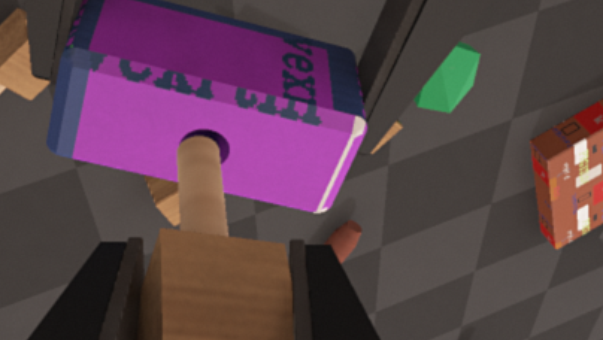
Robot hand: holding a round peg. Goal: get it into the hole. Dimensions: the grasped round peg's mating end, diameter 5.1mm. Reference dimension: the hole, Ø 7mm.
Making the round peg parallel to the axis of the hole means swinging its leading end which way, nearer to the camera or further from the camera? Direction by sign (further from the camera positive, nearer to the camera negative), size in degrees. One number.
1
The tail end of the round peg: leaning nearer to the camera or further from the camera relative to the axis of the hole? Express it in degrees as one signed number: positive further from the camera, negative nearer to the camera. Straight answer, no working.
1
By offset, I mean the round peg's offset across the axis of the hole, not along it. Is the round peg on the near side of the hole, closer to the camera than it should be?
Yes
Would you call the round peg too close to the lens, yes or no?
Yes
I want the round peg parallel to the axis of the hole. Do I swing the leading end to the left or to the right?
right
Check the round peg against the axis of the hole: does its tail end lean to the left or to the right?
right
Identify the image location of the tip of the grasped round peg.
(197, 152)
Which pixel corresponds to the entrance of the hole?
(204, 149)
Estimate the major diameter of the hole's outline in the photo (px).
51 px
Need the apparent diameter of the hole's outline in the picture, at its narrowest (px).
40 px
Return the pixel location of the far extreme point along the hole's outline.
(202, 168)
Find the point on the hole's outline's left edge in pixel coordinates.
(179, 146)
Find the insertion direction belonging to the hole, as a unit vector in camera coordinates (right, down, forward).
[0.01, -0.60, 0.80]
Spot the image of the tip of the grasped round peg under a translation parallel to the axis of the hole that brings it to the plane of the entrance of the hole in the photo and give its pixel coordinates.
(203, 101)
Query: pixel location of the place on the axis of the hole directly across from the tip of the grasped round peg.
(199, 202)
